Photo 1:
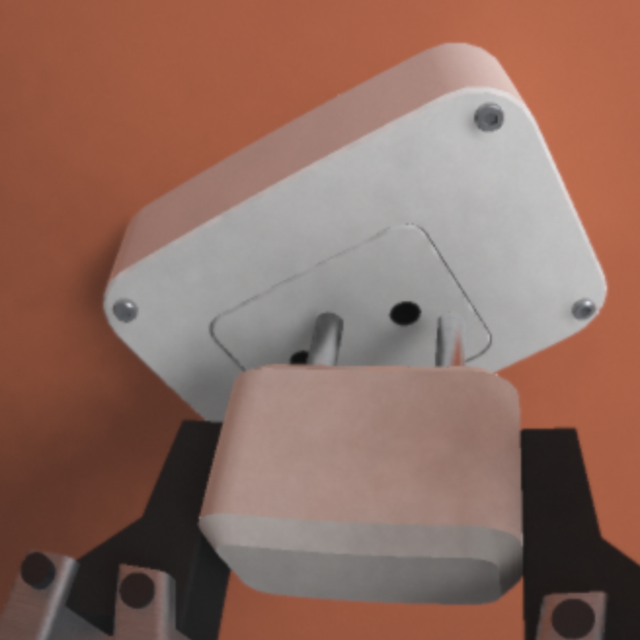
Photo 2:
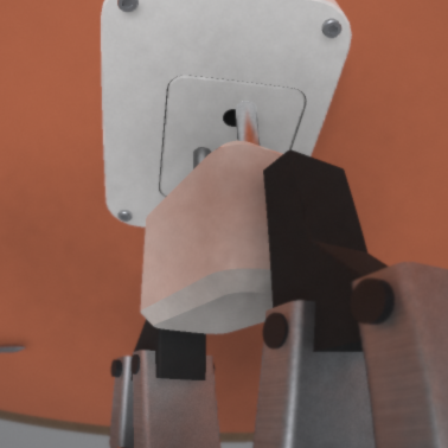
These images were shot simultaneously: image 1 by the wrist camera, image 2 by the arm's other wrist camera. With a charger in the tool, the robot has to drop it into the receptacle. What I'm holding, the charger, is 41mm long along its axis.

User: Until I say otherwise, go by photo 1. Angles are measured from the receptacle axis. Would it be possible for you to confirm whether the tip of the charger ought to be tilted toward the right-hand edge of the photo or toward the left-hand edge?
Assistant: It ought to be tilted toward the left-hand edge.
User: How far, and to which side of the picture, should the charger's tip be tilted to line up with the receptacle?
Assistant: 13° to the left
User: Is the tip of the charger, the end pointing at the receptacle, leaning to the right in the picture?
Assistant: Yes
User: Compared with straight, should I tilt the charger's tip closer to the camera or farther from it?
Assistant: Farther from the camera.
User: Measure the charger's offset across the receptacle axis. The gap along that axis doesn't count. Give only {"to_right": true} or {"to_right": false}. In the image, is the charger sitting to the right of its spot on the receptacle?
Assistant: {"to_right": true}
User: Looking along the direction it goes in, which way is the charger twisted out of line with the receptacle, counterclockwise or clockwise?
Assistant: It's twisted 21° clockwise out of line.
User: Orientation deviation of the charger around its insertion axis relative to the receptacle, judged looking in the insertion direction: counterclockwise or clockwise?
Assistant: clockwise
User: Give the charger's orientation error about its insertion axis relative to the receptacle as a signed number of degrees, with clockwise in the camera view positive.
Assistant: 21°
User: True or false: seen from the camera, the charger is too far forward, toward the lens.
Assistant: True
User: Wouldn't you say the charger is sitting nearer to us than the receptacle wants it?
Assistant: Yes
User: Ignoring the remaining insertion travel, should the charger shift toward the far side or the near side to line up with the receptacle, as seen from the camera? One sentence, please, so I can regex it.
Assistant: It should shift toward the far side.
